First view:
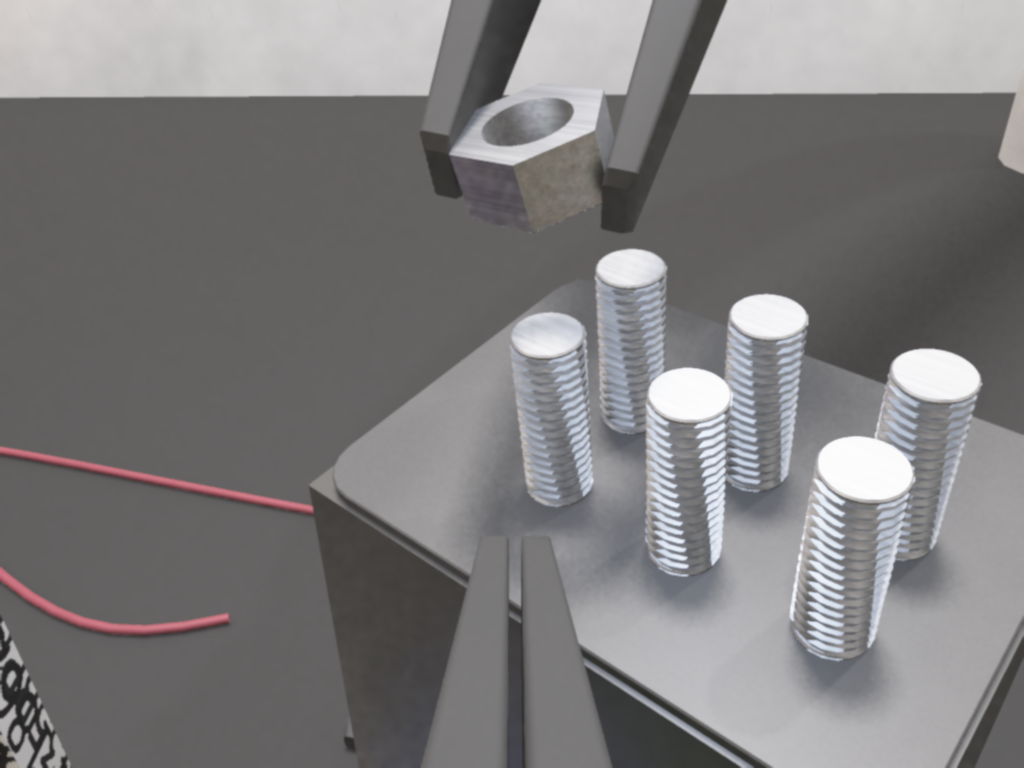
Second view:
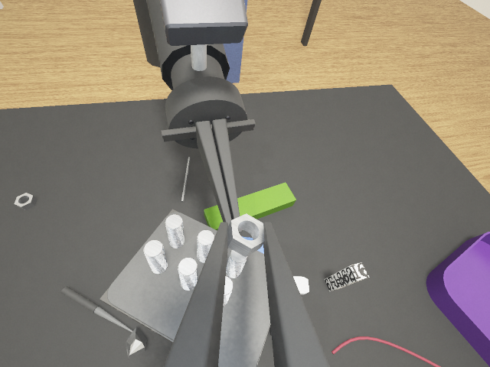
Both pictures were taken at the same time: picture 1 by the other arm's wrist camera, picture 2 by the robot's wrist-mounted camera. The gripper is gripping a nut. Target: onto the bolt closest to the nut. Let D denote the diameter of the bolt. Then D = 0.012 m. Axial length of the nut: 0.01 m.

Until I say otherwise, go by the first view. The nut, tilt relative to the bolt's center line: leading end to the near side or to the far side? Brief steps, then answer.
Leading end at (545, 188)
10 mm back along its center line: (527, 122)
If it were straight, that would be at (540, 119)
The difference has a component of 0.8 px to the near side
At about 3.19 px/mm, that's 0.8 / 3.19 = 0.3 mm
Its tail end leans asin(0.3 / 10) = 2° that way, so its leading end points to the far side
So: far side

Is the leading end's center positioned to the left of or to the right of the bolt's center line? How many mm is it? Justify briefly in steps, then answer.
Leading end at (545, 188), bolt at (547, 333)
Gap along the axis ≈ 23.9 mm
Pushed straight on, it lands at (556, 329)
Its miss has a component of 9.3 px right
Scale that way ≈ 6.54 px/mm
Offset = 9.3 / 6.54 = 1.4 mm
So: 1.4 mm right

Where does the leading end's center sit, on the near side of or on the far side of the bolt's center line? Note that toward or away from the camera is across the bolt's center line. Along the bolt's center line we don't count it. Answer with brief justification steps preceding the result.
The first view: leading end at (545, 188), bolt at (547, 333)
The second view: leading end at (243, 239), bolt at (239, 254)
Let g be the gap along the axis, d the offset away from the first view's camera, and s the offset to the right in the first view
s ≈ 1.4 mm
In the first view it looks 19.7 mm out along the axis: 0.81 g + 0.59 d = 19.7
In the second view it looks 8.4 mm out along the axis: 0.4 g - 0.75 d - 0.52 s = 8.4
Solving: g = 23.9 mm, d = 0.6 mm
So: far side

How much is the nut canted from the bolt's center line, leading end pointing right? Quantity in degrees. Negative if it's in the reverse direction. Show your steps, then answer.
Leading end at (545, 188)
10 mm back along its center line: (527, 122)
If it were straight, that would be at (540, 119)
The difference has a component of 13.6 px left
At about 7.68 px/mm, that's 13.6 / 7.68 = 1.8 mm
Its tail end leans asin(1.8 / 10) = 10° that way, so its leading end points right
So: +10
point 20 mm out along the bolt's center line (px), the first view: (537, 217)
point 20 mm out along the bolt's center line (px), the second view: (243, 240)
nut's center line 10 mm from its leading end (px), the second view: (248, 230)
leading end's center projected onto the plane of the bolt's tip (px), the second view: (237, 255)

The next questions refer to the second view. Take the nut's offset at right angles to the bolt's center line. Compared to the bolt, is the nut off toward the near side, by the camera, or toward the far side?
Toward the near side, 1.4 mm.

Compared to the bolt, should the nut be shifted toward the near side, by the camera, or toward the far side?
Toward the far side, 1.4 mm.
